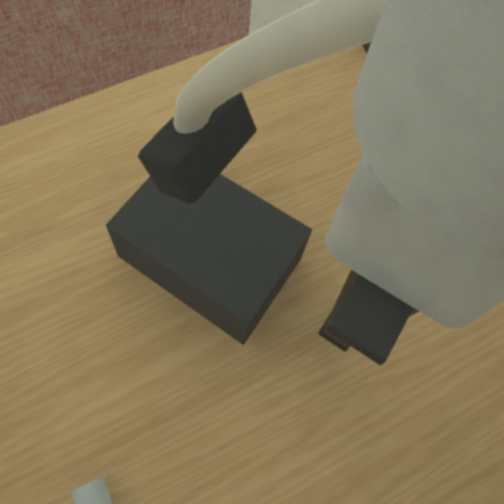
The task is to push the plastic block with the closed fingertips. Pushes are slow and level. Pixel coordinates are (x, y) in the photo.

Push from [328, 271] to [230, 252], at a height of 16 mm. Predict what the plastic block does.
It slides along with almost no turn.
